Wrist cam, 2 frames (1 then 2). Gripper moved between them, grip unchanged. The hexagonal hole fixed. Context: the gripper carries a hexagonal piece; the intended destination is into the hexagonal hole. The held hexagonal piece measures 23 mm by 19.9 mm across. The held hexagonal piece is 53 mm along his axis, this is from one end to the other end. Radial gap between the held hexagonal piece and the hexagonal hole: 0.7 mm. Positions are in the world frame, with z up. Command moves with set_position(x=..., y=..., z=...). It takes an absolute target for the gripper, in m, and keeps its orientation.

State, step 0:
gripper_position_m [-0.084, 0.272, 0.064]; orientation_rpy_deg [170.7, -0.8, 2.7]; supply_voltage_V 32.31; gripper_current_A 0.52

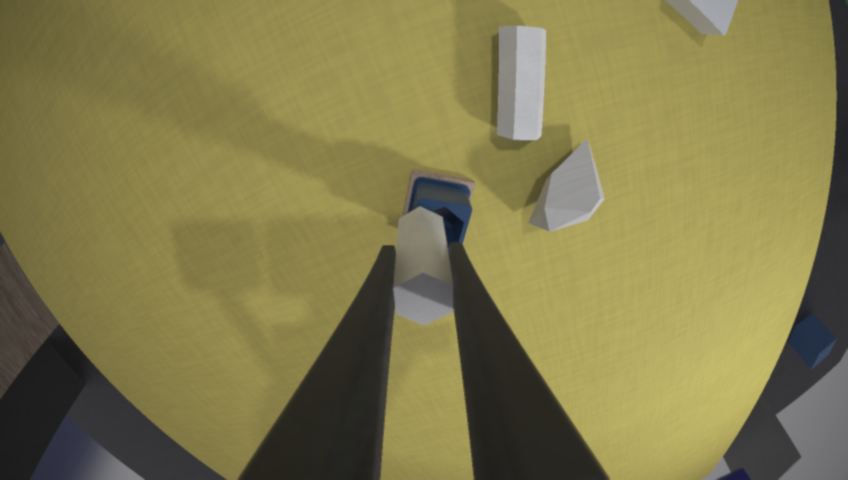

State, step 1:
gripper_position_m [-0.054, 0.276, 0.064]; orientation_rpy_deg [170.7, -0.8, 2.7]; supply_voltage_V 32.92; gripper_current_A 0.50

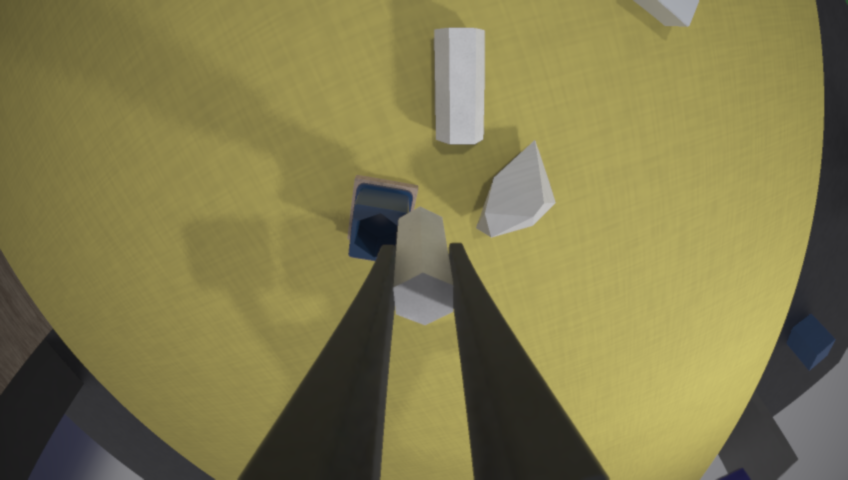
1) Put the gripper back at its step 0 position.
set_position(x=-0.084, y=0.272, z=0.064)
